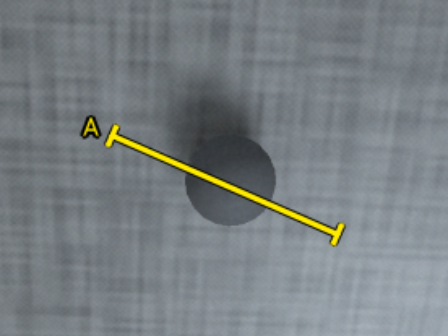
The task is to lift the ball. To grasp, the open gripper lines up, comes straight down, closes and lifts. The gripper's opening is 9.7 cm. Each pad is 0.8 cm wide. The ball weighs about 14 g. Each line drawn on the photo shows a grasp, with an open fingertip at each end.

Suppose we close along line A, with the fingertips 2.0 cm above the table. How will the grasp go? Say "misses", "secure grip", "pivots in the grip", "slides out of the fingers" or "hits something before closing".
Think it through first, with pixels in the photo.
Open fingertips: (112, 135) and (337, 234)
Way in: clear.
The fingers overlap it by 1.5 cm from their tips.
Width at the pads: 3.3 cm
Once gripped, the pads press on it about 10° from head-on.
Weight: about 14 g
Center of mass: (230, 180), 0.2 cm horizontally from the middle of where it's gripped
The pads can hold that.
Answer: secure grip
